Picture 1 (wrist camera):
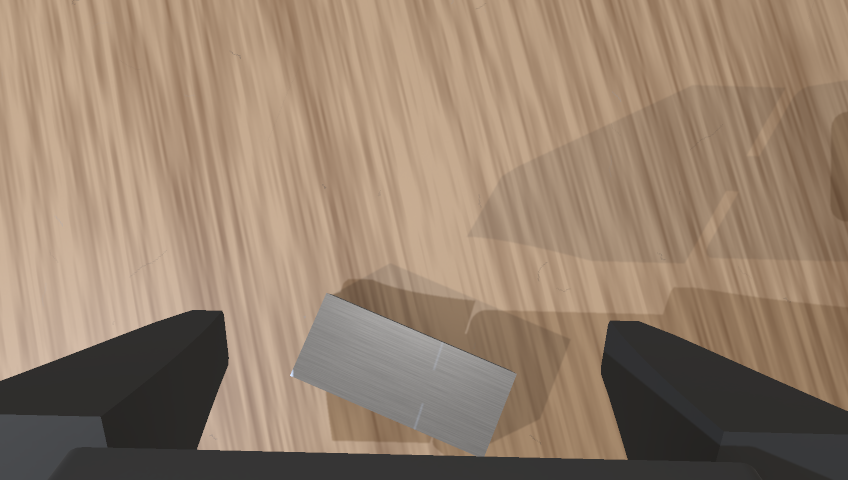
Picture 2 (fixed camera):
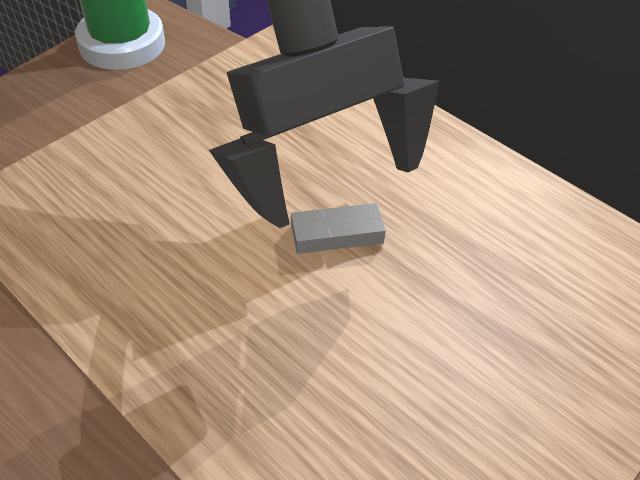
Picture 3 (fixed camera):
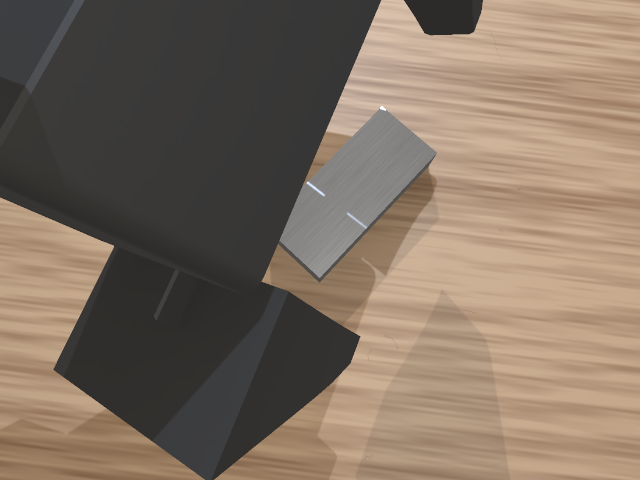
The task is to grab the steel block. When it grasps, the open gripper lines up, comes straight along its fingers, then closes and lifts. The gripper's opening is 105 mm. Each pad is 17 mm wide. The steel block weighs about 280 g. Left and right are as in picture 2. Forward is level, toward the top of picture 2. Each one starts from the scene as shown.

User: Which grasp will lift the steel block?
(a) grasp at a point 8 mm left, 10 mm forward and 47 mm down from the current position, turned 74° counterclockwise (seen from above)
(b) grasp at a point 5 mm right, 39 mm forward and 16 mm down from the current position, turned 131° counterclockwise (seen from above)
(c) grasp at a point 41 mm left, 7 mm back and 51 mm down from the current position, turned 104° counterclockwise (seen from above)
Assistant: (a)

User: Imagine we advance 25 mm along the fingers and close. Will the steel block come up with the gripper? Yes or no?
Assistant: No

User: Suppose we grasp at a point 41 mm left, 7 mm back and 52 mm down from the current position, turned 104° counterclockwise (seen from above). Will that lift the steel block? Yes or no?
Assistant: No

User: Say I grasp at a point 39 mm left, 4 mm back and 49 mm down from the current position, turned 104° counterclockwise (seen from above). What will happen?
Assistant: It slips out as the fingers close.

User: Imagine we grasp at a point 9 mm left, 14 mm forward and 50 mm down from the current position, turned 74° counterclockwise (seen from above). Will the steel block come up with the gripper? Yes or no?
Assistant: Yes

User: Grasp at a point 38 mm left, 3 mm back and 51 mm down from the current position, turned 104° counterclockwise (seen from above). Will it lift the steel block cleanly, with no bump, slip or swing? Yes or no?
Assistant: No

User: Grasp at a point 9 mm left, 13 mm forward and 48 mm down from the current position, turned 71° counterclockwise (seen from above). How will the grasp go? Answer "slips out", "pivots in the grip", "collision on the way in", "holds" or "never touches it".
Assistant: holds

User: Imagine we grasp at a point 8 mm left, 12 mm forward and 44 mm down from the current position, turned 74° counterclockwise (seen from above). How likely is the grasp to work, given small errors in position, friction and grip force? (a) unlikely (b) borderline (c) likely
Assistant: b

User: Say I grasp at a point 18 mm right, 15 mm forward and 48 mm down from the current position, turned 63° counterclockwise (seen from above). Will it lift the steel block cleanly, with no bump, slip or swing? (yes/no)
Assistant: yes

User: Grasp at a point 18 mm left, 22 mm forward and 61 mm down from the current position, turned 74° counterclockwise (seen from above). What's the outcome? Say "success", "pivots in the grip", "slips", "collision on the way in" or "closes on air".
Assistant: collision on the way in

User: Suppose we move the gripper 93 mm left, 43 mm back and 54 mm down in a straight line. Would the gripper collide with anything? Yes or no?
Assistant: Yes

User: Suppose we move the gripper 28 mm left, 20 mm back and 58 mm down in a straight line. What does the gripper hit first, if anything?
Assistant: The steel block
